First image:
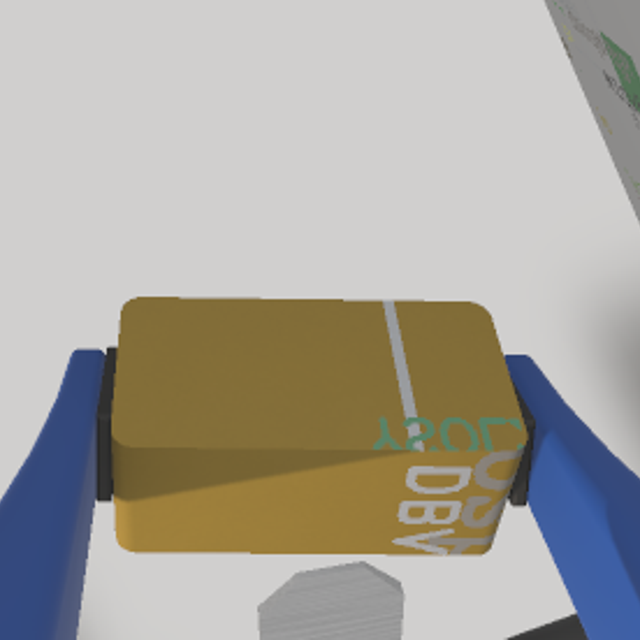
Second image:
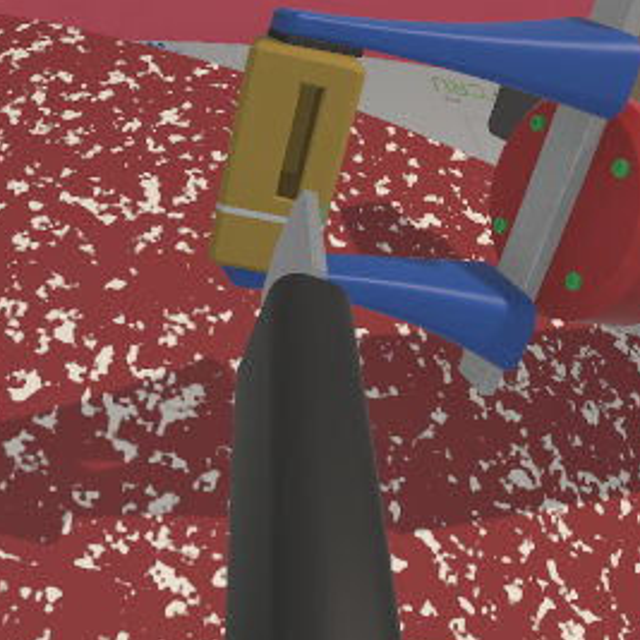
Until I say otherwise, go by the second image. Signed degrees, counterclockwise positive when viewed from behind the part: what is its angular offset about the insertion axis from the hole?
-8

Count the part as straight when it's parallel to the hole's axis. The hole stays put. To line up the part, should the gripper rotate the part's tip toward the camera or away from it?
Rotate the tip 6° away from the camera.

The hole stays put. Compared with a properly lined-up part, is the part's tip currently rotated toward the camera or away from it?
The tip is rotated 6° toward the camera.

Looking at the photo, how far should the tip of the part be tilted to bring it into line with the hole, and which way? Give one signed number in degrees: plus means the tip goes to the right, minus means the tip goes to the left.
2°

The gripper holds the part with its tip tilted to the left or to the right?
The tip is tilted to the left.

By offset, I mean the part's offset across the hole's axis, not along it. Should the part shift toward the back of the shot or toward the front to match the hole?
Toward the front

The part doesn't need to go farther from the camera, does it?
No, it doesn't.

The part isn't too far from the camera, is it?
Yes, it is.

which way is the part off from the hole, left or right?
left

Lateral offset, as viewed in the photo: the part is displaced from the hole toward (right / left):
Left

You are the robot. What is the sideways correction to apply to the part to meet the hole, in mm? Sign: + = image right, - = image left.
+1.9 mm
